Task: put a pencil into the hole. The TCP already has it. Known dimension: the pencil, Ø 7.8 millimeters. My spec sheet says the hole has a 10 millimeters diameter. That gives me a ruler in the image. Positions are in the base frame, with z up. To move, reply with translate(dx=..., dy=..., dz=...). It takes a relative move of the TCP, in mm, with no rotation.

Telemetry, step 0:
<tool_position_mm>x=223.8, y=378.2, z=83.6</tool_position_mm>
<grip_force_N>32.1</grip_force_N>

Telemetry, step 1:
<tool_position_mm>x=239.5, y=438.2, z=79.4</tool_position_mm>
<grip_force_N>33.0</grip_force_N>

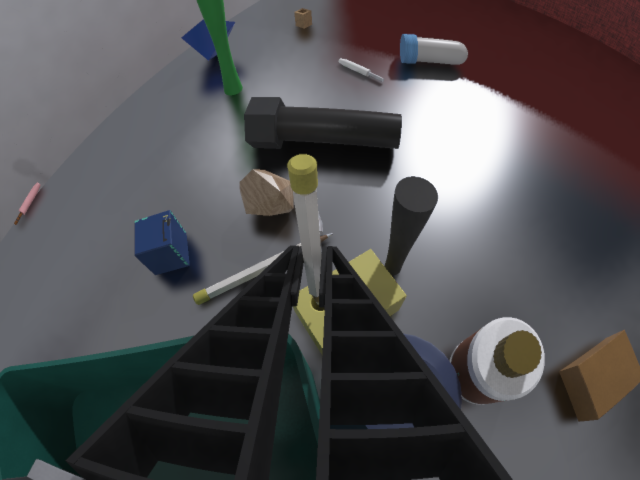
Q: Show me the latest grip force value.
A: 33.0 N
